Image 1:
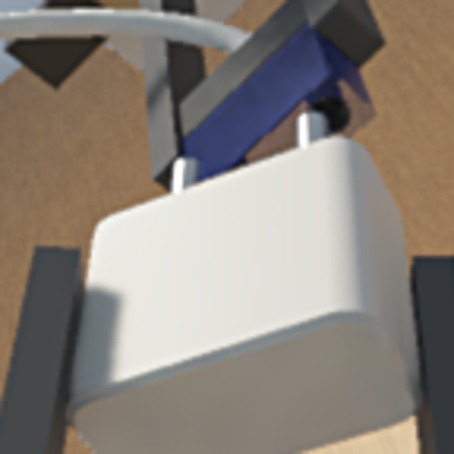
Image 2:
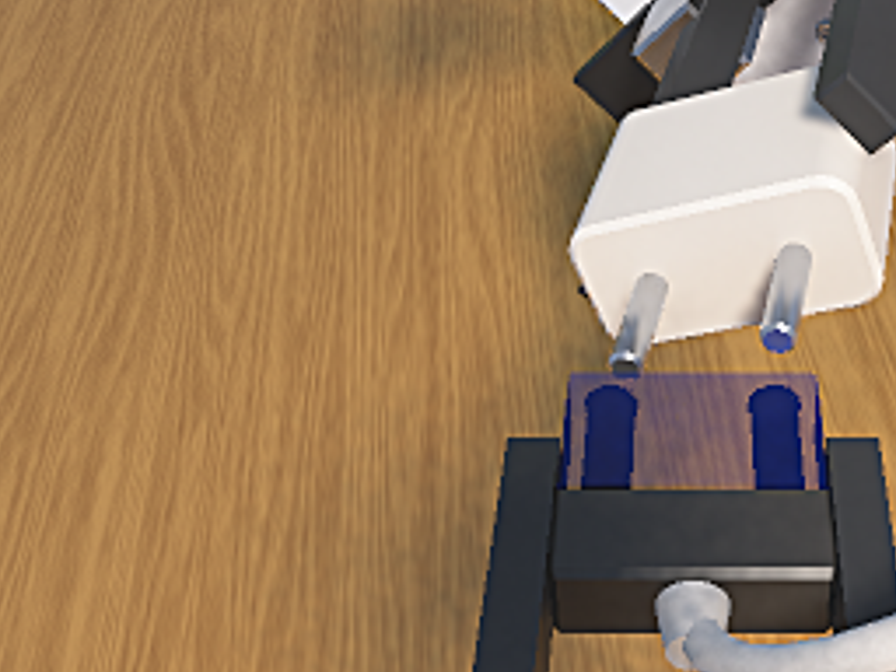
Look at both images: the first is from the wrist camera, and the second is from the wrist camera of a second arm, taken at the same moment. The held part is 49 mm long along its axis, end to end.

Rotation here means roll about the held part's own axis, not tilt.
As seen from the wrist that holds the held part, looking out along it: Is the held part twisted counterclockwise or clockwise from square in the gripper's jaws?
counterclockwise
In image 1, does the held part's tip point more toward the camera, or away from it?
away
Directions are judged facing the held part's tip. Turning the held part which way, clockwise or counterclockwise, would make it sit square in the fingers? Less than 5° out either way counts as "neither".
counterclockwise
